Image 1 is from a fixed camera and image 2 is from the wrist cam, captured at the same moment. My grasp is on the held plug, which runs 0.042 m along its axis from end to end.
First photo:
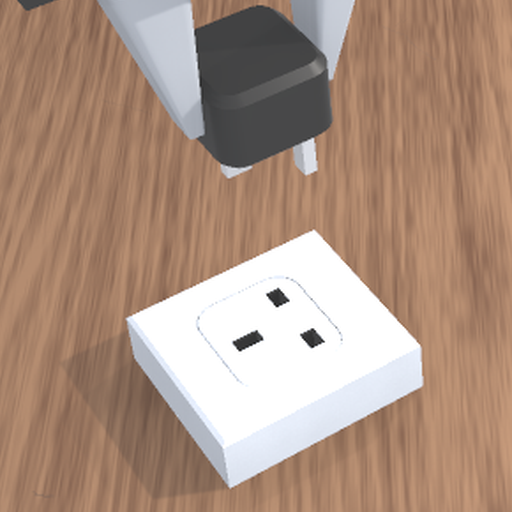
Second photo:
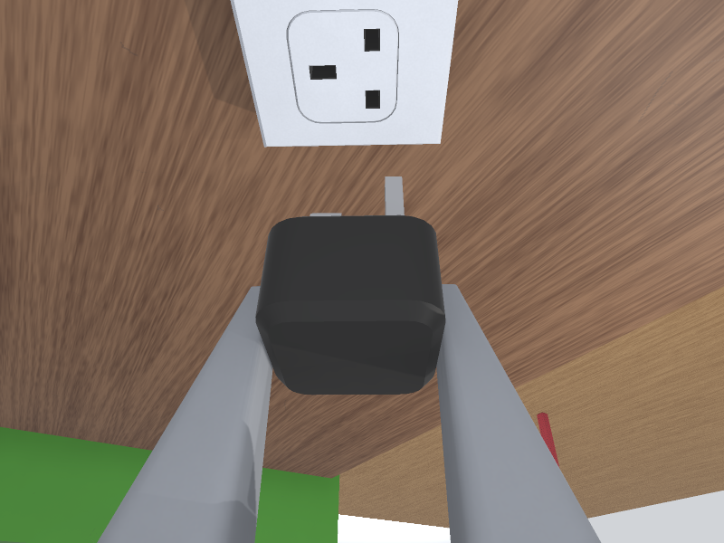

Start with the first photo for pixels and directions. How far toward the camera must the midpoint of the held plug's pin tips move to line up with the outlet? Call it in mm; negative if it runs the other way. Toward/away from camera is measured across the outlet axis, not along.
2.4
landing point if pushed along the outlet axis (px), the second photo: [358, 70]
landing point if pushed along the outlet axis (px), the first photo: [280, 323]
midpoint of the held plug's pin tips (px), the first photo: [259, 161]
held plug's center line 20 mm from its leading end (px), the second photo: [354, 279]
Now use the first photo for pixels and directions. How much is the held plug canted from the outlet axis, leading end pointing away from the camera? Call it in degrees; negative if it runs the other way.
0
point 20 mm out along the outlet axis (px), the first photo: [262, 285]
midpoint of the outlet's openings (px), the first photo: [268, 330]
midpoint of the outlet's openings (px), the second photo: [344, 72]
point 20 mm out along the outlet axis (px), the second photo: [343, 107]
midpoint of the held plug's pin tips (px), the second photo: [355, 216]
